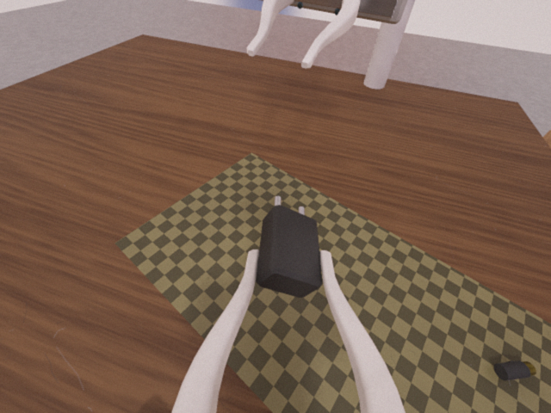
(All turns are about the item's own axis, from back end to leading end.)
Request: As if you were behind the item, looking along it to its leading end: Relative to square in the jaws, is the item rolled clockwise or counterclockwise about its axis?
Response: clockwise
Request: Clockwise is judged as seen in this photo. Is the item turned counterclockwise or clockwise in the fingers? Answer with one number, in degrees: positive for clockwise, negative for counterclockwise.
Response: 32
